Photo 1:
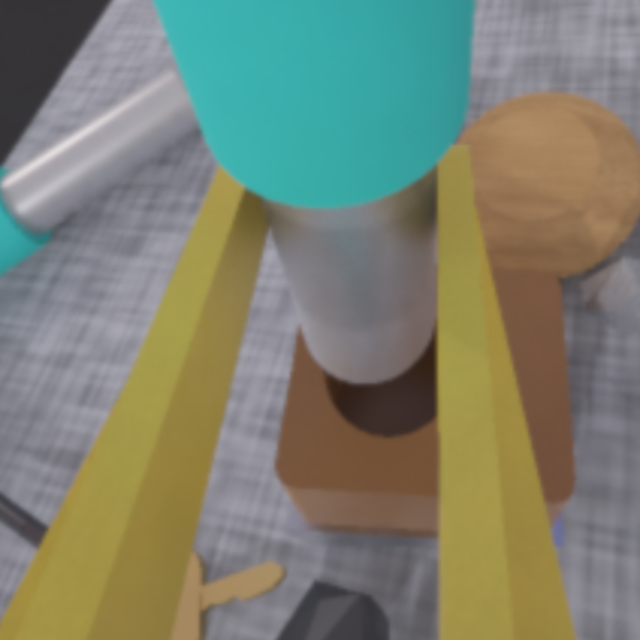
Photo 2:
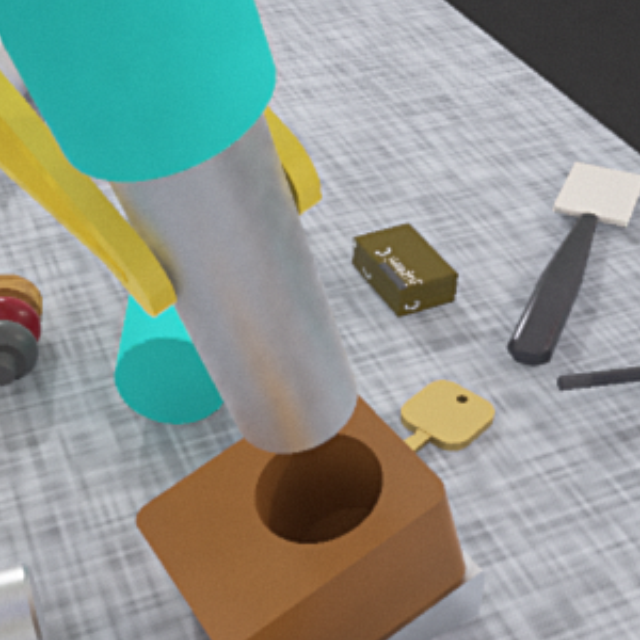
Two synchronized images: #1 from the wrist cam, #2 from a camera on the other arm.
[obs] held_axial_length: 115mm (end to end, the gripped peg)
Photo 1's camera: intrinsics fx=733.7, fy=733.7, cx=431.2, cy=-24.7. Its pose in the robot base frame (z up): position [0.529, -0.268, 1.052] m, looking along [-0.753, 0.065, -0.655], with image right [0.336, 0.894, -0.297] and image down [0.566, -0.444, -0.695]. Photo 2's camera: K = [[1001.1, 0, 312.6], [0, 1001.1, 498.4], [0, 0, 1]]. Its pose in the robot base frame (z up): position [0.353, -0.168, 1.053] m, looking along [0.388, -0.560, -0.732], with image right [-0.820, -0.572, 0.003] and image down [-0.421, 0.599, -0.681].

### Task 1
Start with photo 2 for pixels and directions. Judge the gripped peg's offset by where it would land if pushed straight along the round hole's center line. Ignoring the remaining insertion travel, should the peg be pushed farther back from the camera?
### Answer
No.
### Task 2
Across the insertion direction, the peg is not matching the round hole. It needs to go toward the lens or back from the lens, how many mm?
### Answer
Toward the lens, 1.4 mm.
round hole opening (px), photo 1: [391, 359]
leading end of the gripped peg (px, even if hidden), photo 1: [369, 313]
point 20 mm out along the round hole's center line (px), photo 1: [388, 326]
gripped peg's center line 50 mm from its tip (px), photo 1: [351, 189]
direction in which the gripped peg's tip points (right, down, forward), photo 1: [0.00, 0.72, 0.70]
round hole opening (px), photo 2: [318, 486]
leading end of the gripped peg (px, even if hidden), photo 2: [297, 404]
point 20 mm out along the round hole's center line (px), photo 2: [295, 438]
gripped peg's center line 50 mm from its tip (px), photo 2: [222, 233]
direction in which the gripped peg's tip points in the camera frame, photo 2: [0.25, 0.54, 0.81]
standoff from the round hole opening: 28.5 mm
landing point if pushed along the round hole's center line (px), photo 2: [328, 476]
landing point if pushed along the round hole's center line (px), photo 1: [376, 361]
